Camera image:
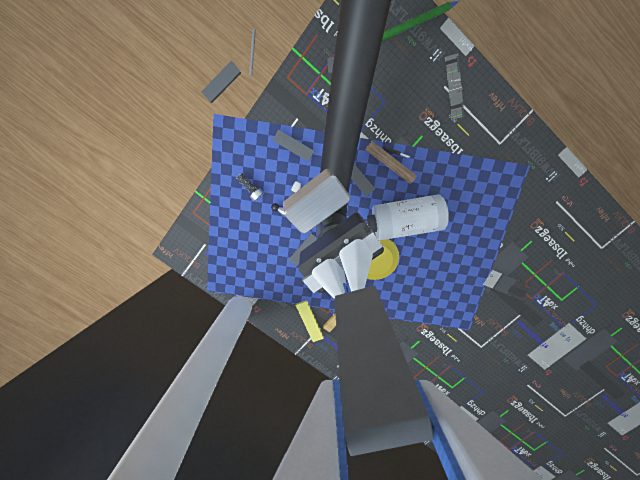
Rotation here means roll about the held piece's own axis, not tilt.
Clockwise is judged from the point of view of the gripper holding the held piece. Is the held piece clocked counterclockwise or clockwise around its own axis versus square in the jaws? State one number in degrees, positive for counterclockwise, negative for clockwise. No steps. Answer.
17
